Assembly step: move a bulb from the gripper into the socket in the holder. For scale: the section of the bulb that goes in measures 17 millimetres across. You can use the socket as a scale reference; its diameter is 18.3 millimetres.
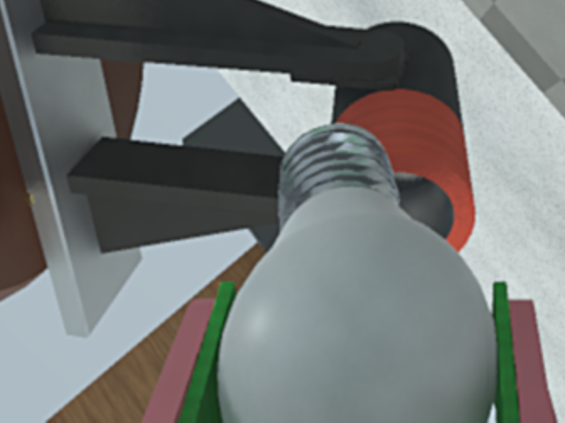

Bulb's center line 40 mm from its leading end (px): (364, 387)
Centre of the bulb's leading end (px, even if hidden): (334, 169)
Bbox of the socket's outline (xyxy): [342, 173, 454, 261]
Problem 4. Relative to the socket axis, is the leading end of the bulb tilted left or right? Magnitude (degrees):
Left, 8 deg
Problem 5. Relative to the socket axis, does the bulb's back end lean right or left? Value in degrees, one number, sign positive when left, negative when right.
-8
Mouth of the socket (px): (398, 218)
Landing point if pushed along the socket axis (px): (335, 155)
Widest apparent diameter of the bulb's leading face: 103 px
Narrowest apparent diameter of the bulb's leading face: 87 px
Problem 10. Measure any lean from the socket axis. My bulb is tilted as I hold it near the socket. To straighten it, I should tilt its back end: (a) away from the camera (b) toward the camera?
a
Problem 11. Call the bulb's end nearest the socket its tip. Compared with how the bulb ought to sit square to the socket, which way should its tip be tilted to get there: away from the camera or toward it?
Toward it
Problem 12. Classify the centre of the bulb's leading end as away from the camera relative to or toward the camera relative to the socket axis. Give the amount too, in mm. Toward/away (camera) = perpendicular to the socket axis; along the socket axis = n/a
Toward, 12 mm
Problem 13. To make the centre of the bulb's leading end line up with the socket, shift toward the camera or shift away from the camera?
Away
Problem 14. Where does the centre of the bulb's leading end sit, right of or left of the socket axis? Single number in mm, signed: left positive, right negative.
10
